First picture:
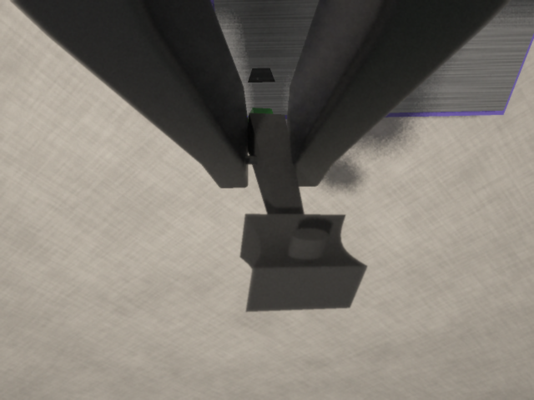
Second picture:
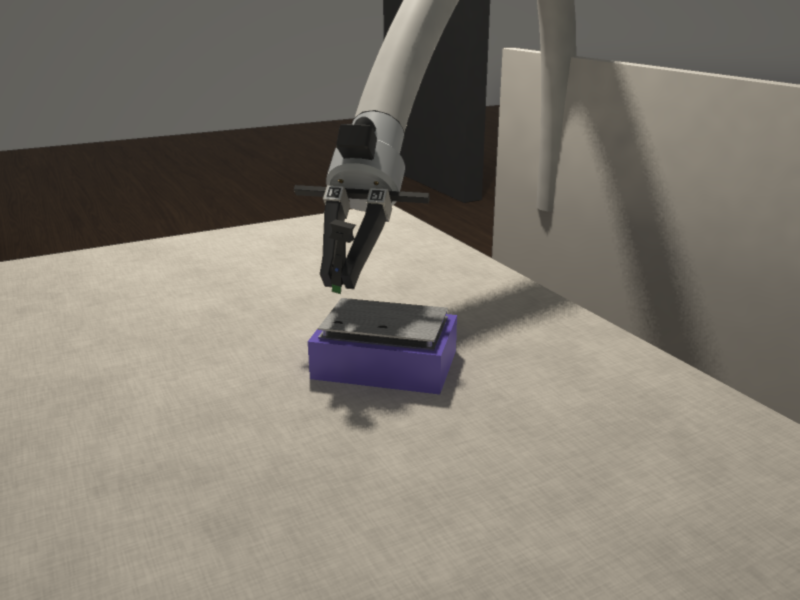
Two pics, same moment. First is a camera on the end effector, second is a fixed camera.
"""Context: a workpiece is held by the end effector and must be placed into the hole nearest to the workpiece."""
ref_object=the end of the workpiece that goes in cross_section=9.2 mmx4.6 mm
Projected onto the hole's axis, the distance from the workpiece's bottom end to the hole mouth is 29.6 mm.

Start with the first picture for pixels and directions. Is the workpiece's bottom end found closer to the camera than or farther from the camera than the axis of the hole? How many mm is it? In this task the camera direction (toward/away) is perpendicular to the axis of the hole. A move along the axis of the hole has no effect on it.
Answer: 0 mm
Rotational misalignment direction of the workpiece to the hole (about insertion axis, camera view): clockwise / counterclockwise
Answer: clockwise
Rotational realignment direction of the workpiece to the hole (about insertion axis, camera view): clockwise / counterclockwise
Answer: counterclockwise
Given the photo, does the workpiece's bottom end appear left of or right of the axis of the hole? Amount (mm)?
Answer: 0 mm
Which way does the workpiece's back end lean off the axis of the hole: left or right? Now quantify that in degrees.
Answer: 7 deg right
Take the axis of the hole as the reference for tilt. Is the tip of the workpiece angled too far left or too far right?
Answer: Too far left
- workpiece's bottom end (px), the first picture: (261,114)
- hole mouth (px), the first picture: (261,75)
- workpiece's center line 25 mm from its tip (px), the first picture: (272,161)
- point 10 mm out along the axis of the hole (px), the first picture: (261,87)
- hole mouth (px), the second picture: (338,322)
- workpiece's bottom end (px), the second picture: (337,292)
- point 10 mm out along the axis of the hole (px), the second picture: (338,312)
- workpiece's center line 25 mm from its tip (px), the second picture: (339,266)
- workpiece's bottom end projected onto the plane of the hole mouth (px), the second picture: (338,322)
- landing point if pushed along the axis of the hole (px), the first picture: (261,75)
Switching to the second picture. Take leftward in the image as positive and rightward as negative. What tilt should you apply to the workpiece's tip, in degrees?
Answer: -7°
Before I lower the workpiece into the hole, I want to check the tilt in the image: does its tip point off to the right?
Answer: No
